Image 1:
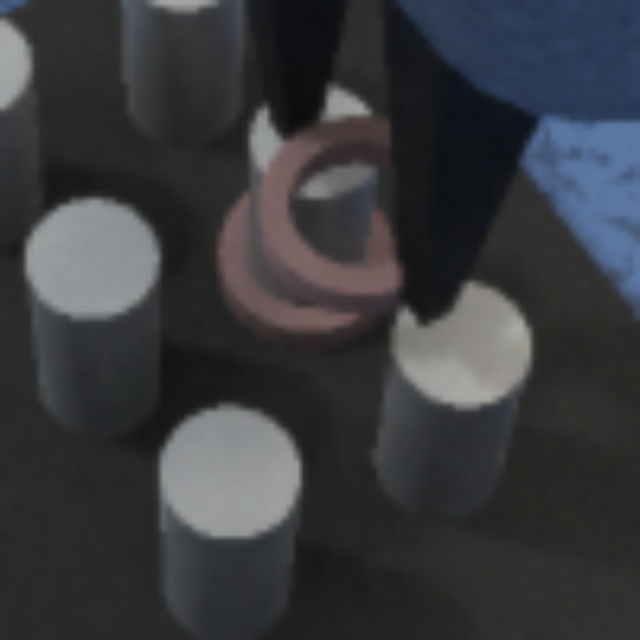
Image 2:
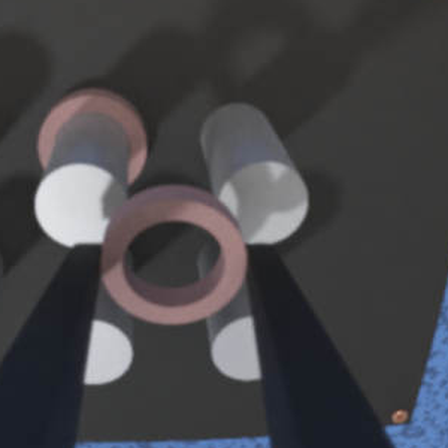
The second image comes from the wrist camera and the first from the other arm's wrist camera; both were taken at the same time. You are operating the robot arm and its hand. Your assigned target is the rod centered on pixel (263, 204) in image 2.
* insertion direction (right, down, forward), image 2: [-0.04, -0.41, 0.91]
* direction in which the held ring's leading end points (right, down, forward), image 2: [-0.04, -0.44, 0.90]

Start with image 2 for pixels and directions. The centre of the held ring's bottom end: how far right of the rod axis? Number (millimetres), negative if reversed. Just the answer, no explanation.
-17.8
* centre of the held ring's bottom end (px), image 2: (172, 247)

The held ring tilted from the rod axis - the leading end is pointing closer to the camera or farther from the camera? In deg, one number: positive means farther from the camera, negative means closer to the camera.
-2

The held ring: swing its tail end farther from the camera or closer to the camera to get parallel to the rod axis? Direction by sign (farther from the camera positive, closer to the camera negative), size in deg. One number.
-2
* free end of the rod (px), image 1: (462, 342)
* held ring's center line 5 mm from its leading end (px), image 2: (173, 262)
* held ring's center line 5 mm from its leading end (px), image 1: (359, 207)
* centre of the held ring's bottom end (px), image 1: (358, 225)
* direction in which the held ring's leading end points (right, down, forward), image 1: [0.07, 0.53, 0.84]
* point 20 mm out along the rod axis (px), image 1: (477, 268)
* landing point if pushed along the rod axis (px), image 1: (354, 253)
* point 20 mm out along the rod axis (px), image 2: (284, 258)
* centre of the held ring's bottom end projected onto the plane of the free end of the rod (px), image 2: (170, 228)

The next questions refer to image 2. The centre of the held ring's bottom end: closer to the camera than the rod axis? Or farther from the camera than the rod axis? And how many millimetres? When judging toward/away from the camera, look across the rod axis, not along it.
0.3 mm farther

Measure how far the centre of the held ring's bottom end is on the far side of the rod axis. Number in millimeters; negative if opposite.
0.3

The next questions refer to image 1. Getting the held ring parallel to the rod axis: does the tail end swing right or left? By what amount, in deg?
1 deg right

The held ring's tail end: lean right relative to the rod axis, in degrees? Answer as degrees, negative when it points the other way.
-1
